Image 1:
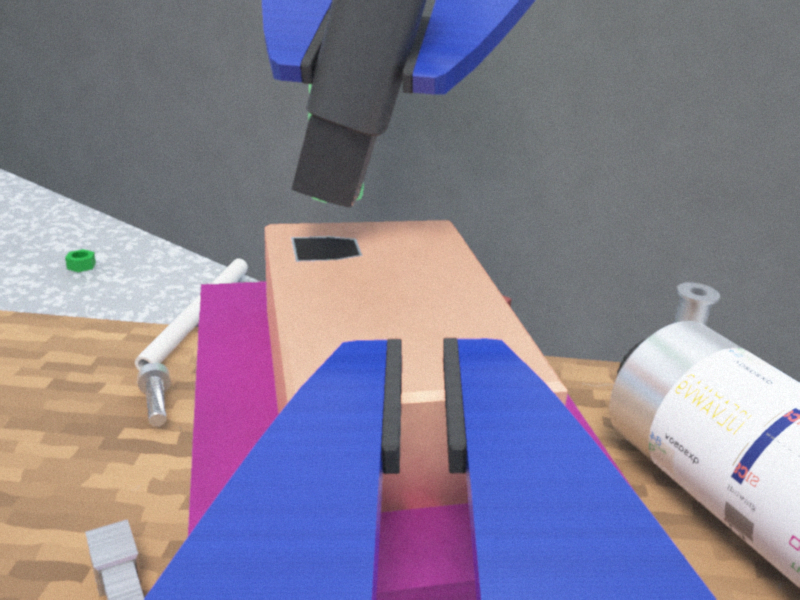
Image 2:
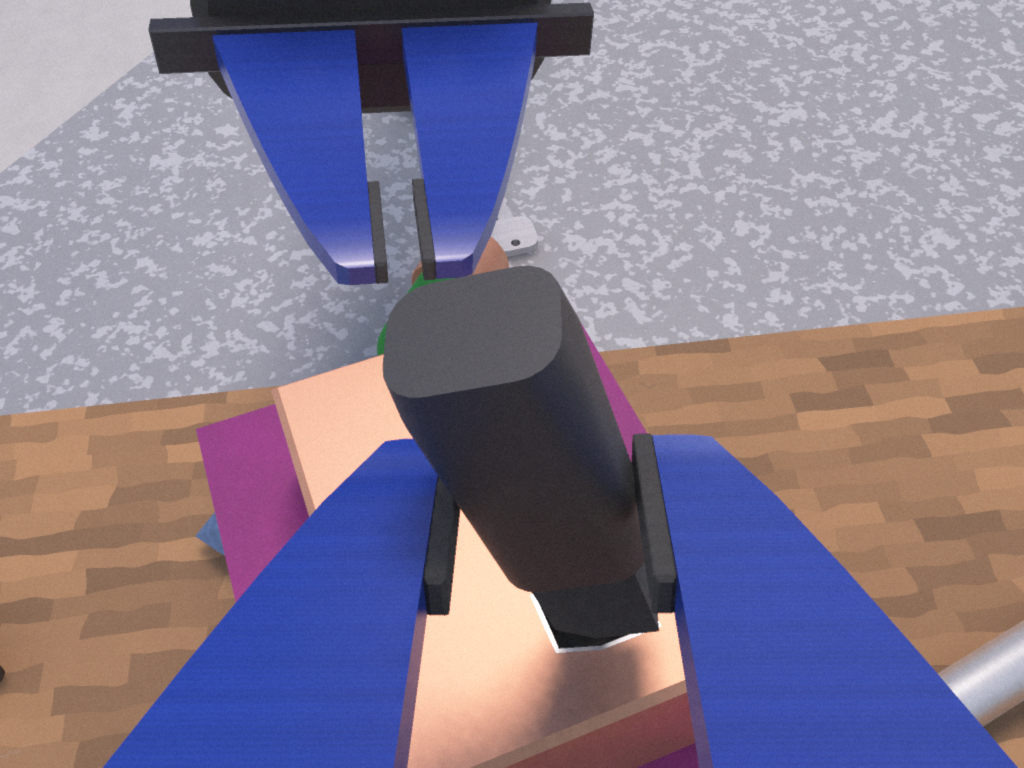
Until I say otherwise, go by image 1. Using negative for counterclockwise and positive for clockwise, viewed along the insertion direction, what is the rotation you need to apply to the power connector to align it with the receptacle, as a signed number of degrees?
-22°
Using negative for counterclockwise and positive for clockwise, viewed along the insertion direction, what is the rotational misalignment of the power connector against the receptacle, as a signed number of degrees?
+22°
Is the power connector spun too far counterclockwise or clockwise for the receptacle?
Clockwise
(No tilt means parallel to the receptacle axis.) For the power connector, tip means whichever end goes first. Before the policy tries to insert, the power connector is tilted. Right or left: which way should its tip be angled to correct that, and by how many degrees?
Right, 14 degrees
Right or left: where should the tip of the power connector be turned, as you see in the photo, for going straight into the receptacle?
right
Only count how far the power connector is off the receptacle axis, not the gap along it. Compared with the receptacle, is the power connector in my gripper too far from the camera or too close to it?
It's too far from the camera.
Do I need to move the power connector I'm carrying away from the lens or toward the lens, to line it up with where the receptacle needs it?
I need to move it toward the lens.
